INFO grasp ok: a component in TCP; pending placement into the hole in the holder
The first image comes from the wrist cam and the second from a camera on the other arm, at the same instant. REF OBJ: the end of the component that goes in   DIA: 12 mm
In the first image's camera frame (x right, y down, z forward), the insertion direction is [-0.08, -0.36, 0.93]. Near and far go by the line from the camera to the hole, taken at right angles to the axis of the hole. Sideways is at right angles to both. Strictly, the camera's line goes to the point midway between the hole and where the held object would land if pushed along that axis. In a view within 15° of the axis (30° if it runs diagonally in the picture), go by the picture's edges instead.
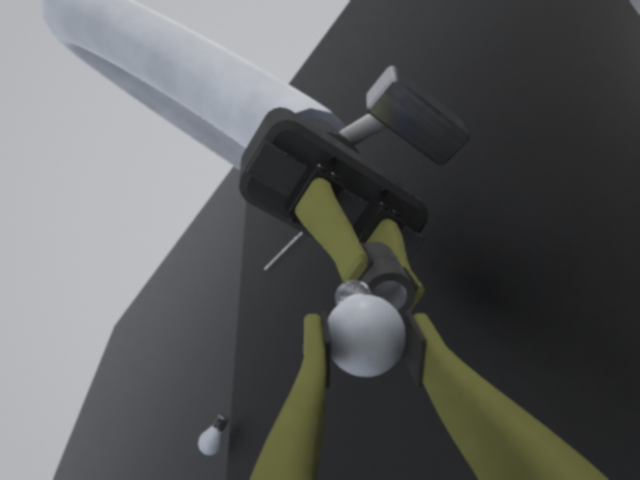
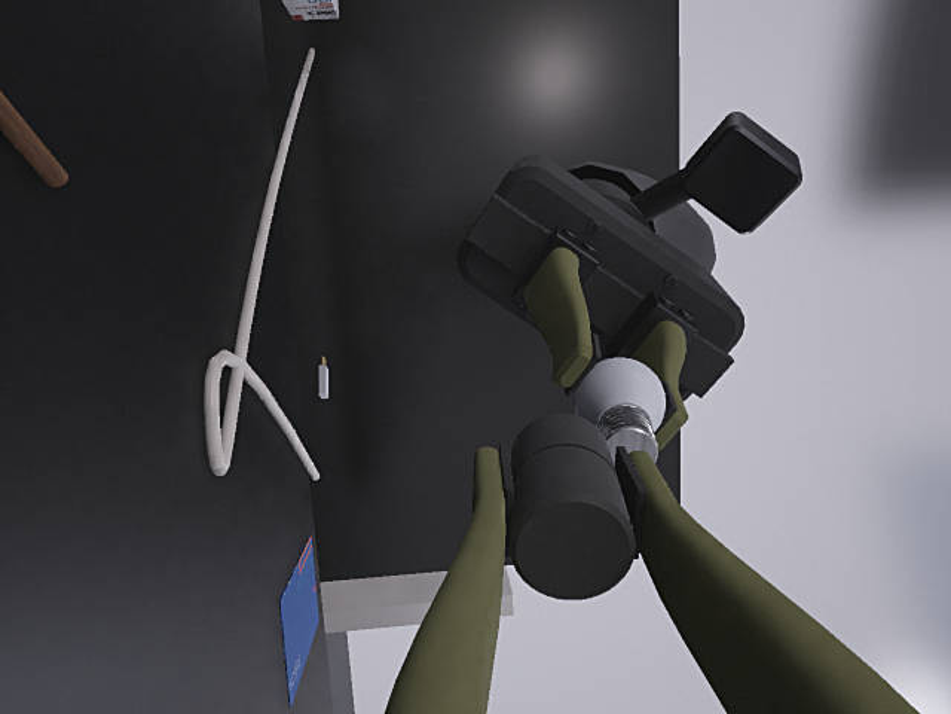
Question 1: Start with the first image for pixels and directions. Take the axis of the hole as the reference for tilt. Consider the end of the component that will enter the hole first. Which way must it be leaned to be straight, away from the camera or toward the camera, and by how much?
Toward the camera, 4.4°
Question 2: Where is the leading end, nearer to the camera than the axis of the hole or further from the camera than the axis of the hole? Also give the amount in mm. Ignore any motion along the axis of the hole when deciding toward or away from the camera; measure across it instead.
10.5 mm nearer
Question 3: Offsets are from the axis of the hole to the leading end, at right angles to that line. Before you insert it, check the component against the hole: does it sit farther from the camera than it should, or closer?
Closer
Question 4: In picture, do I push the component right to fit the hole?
Yes
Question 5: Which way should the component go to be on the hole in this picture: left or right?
right
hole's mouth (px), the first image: [388, 297]
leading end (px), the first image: [353, 296]
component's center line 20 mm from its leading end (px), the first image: [362, 325]
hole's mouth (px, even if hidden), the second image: [560, 458]
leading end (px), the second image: [629, 453]
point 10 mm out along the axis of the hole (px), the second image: [557, 436]
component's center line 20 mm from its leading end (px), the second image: [621, 411]
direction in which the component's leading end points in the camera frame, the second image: [-0.12, 0.35, -0.93]
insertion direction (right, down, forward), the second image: [-0.06, 0.31, -0.95]
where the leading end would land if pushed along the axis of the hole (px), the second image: [637, 475]
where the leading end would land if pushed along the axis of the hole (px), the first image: [349, 283]
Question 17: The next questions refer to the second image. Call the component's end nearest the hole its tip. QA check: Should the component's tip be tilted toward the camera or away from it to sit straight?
The tip should be tilted 1.6° toward the camera.
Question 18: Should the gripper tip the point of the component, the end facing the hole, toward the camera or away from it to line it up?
Toward the camera
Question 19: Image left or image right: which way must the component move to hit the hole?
Image left
